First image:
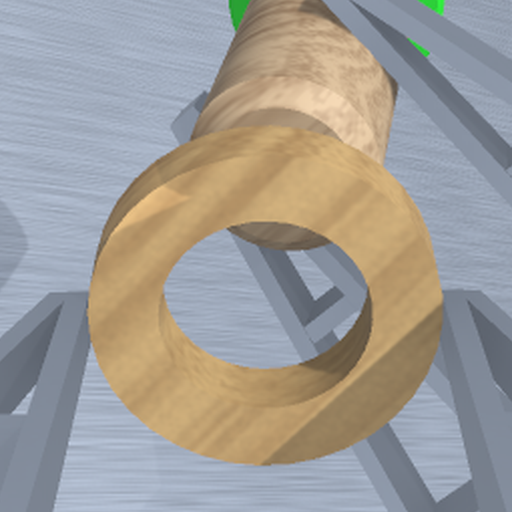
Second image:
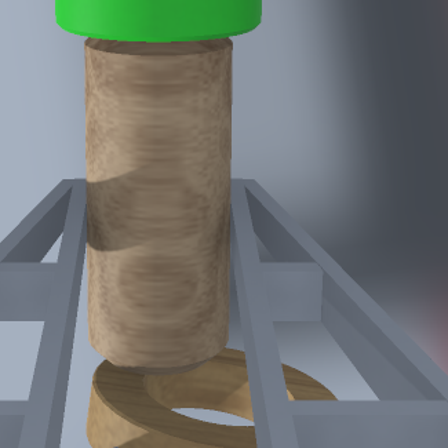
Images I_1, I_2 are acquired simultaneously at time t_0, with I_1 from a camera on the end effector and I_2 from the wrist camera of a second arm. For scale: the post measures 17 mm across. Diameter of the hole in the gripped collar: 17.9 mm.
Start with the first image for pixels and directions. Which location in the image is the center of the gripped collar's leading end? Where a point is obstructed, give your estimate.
(265, 280)
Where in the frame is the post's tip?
(280, 176)
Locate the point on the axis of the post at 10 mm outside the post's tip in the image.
(262, 234)
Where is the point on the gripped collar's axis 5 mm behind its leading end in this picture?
(265, 309)
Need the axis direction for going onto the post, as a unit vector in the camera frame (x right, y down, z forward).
[0.14, -0.42, 0.90]
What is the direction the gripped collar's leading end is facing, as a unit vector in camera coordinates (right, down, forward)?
[-0.01, -0.39, 0.92]
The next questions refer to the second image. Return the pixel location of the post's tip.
(158, 350)
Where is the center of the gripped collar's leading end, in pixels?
(219, 391)
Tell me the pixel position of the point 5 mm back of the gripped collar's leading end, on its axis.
(213, 431)
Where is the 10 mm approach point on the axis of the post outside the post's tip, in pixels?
(158, 426)
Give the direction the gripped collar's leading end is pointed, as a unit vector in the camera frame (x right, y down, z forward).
[0.13, -0.99, -0.10]
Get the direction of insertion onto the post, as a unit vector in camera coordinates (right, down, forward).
[0.00, -0.98, -0.18]
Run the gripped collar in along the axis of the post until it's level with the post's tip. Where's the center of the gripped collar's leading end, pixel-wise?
(219, 371)
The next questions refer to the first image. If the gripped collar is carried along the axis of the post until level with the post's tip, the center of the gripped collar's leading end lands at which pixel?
(269, 265)
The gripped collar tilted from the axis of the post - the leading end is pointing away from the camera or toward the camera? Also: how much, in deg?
4 degrees away
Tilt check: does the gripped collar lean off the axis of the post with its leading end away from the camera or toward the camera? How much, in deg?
4 degrees away
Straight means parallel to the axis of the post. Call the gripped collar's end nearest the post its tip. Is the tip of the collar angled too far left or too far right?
Too far left
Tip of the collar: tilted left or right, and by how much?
Left by 8°
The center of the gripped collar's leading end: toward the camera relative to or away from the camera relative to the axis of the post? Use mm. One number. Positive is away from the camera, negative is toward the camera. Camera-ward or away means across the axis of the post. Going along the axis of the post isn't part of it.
9
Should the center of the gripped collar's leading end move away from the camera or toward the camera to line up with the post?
toward
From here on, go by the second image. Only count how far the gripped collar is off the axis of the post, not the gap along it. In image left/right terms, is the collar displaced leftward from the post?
No
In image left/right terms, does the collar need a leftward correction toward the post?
Yes
